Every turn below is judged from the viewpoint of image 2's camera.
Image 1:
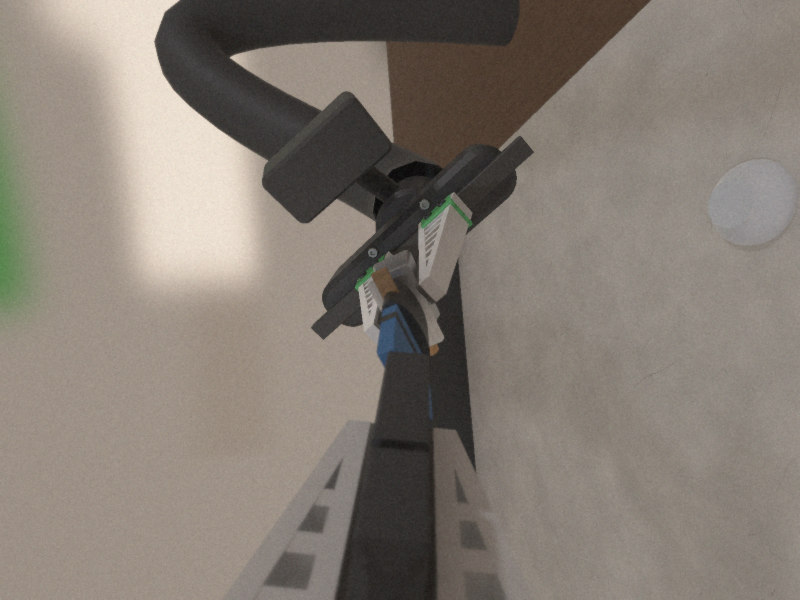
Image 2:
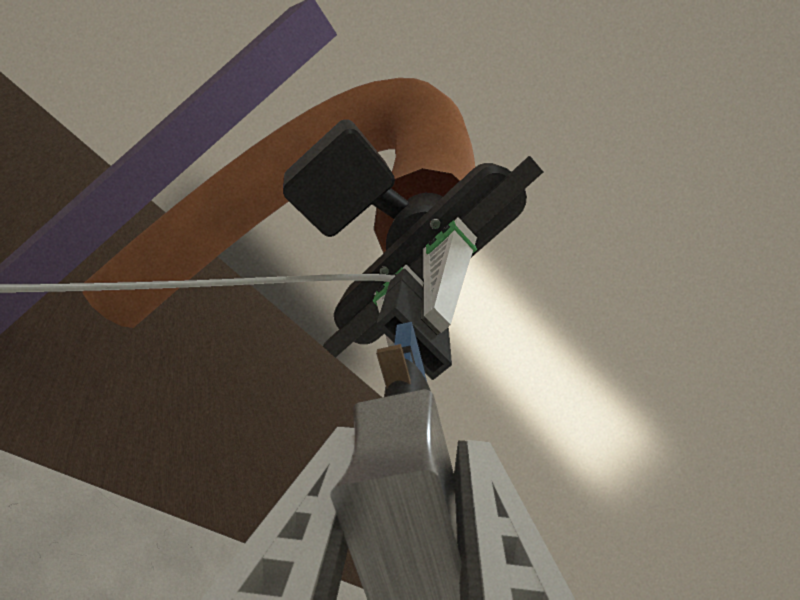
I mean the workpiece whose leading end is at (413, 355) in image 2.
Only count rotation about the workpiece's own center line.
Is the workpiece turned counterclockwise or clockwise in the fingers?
counterclockwise

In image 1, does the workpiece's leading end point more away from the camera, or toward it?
toward
